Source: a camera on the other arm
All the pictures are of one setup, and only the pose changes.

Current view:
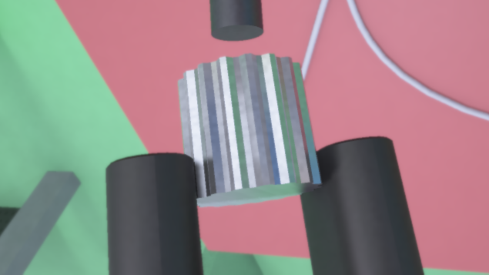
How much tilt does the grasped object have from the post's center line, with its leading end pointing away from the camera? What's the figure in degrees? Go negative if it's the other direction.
7.1
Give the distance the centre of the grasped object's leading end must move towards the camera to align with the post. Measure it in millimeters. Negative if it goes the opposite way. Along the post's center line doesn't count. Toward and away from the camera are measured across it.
-0.1
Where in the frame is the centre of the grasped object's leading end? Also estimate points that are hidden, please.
[240, 78]

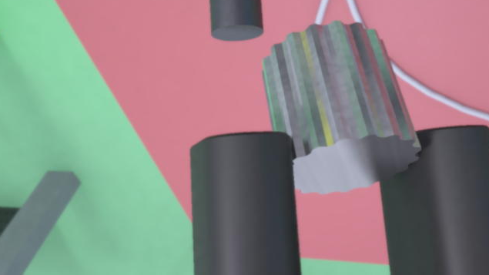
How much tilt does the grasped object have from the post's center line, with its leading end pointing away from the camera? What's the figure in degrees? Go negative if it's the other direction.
19.7
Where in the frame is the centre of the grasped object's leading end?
[322, 60]

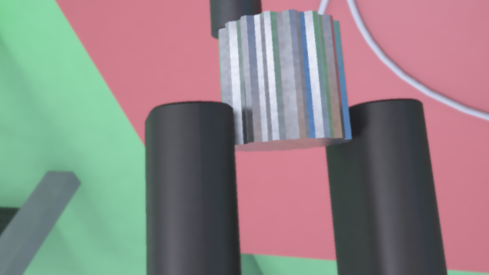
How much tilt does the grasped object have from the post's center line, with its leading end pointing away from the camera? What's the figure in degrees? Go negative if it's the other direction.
0.0
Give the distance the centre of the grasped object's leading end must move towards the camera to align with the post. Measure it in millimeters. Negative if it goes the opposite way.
-0.2
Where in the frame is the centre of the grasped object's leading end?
[278, 31]

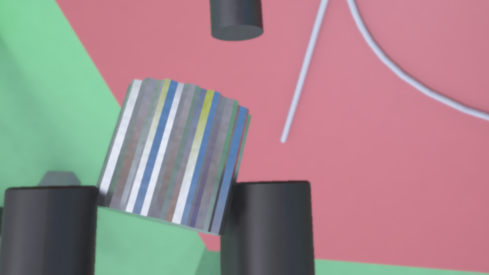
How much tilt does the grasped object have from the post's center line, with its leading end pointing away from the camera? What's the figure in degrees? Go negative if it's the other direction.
6.0
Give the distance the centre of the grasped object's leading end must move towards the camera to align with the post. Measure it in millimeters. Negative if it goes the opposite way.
0.8
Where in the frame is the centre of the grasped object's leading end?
[190, 102]

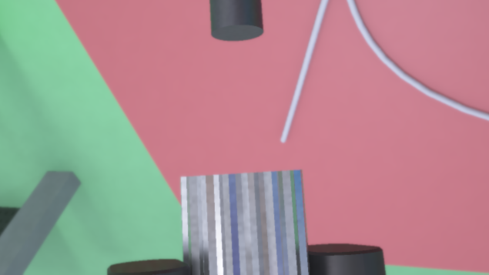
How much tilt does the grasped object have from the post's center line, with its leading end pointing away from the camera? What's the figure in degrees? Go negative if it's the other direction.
-2.2
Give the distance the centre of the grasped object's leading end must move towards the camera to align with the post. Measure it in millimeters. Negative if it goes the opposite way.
5.6
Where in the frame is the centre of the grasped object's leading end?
[241, 173]

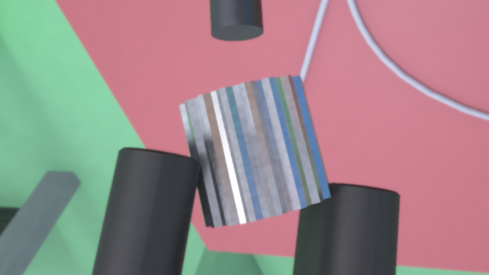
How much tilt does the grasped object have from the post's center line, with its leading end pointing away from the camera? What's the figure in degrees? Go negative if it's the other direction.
-3.5
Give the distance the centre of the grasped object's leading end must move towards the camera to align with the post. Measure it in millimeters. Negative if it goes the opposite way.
-0.1
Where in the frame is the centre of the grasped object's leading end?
[241, 92]
